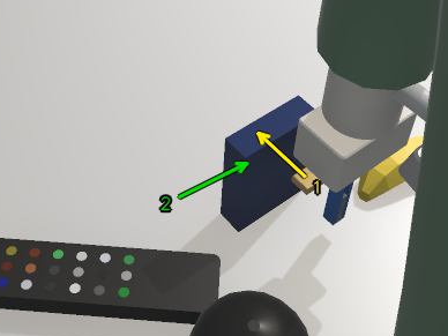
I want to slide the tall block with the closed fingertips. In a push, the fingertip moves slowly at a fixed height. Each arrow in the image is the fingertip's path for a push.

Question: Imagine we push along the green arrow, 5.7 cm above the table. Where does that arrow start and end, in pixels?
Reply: From (179, 196) to (246, 163)

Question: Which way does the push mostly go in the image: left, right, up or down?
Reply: right

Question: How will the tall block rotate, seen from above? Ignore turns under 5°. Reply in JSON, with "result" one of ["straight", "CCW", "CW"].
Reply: {"result": "straight"}
